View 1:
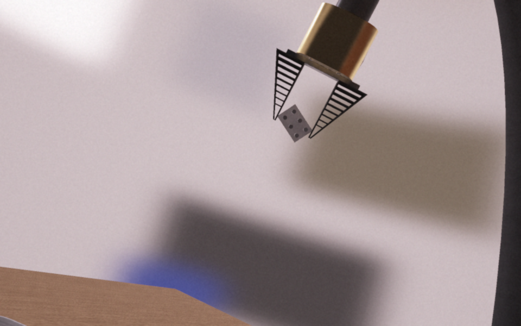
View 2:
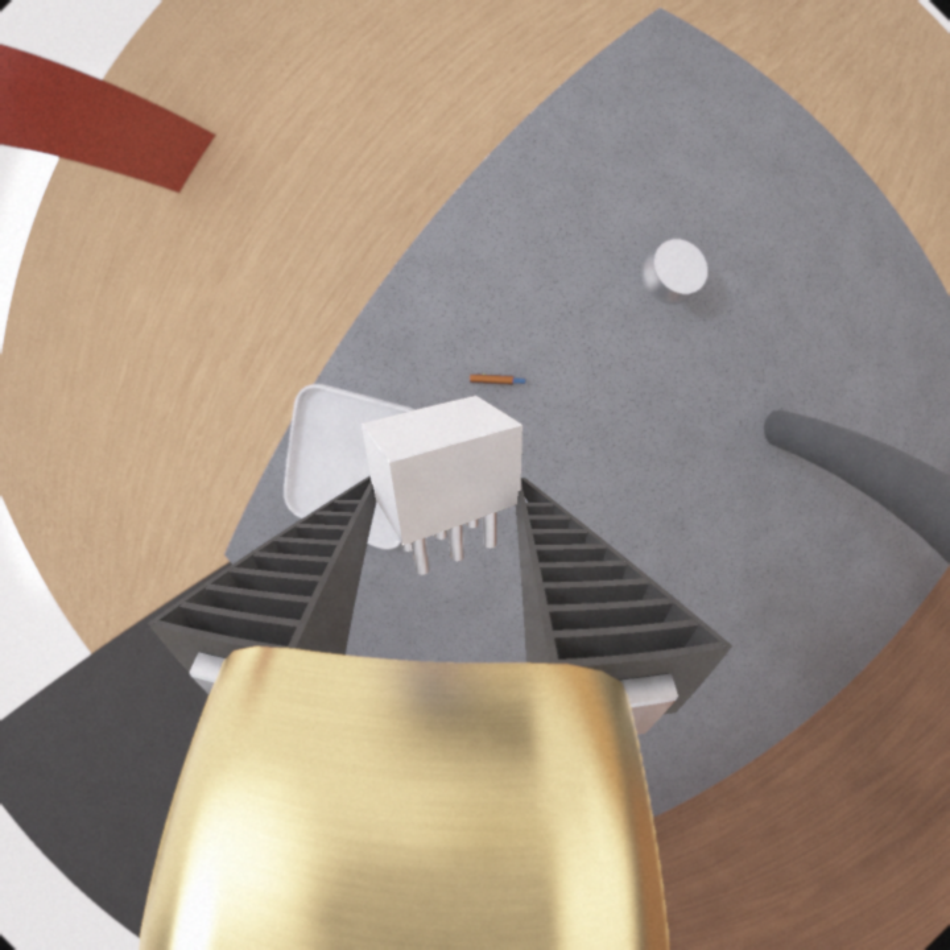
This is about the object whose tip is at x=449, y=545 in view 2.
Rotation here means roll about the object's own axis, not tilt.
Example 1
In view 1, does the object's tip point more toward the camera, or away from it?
toward
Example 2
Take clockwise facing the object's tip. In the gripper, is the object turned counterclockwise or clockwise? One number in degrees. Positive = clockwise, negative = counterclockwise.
29.3
